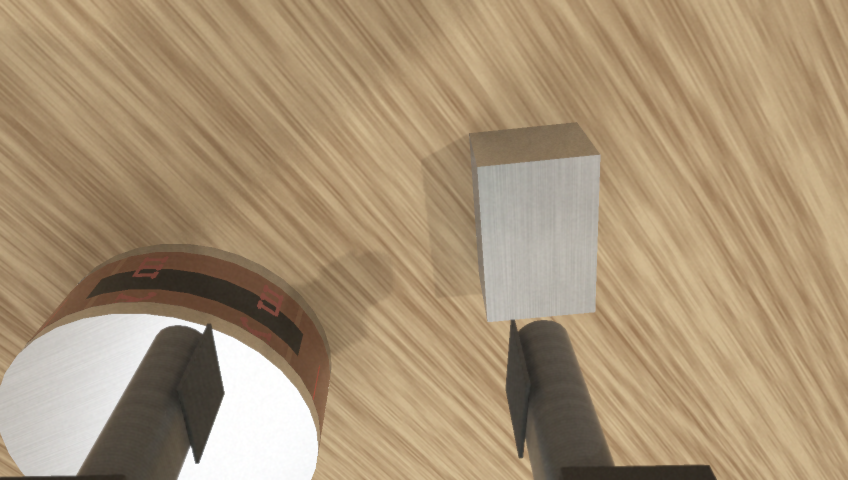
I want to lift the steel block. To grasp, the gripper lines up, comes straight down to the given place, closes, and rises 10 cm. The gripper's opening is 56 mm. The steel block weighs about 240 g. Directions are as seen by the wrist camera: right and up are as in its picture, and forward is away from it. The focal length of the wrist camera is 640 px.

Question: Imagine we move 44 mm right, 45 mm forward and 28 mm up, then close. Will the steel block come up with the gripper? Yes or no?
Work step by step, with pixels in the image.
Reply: Open fingertips: (442, 221) and (652, 218)
Their height above the table: 13 mm
Way in: clear.
The fingers overlap it by 11 mm from their tips.
Width at the pads: 28 mm
Once gripped, the pads press on it head-on.
Weight: about 240 g
Center of mass: (532, 222), 1 mm horizontally from the middle of where it's gripped
The pads can hold that.
Answer: Yes

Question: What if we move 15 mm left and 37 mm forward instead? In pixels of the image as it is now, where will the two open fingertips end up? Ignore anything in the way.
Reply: (207, 332) and (430, 328)

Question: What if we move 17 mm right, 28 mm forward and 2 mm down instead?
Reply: (326, 346) and (562, 343)

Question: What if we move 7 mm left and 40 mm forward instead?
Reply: (242, 330) and (461, 327)

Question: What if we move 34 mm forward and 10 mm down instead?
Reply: (262, 374) and (489, 371)

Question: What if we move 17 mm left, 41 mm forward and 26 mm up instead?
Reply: (203, 230) and (420, 227)

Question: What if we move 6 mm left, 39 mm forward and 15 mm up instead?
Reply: (244, 272) and (463, 270)
